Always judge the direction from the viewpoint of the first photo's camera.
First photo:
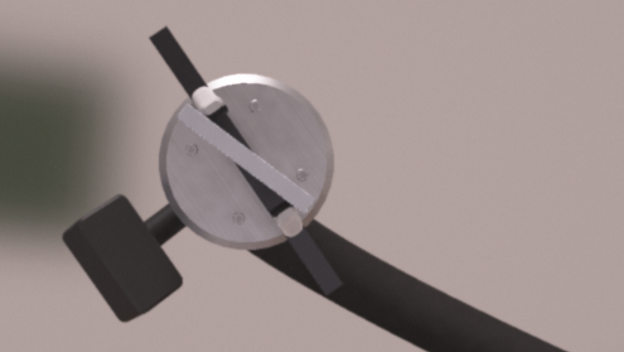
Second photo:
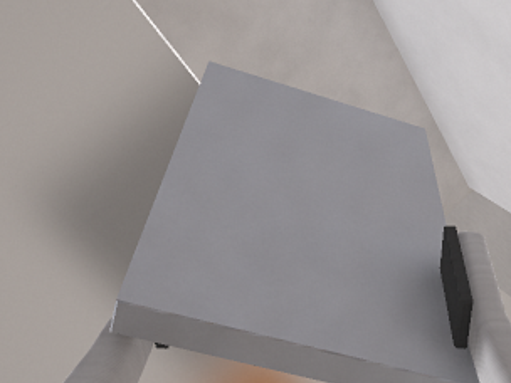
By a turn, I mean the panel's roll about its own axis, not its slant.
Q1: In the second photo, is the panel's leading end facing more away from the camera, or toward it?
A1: away
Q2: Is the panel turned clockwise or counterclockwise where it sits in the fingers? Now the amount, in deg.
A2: 19° counterclockwise
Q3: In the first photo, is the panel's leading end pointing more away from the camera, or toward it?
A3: toward
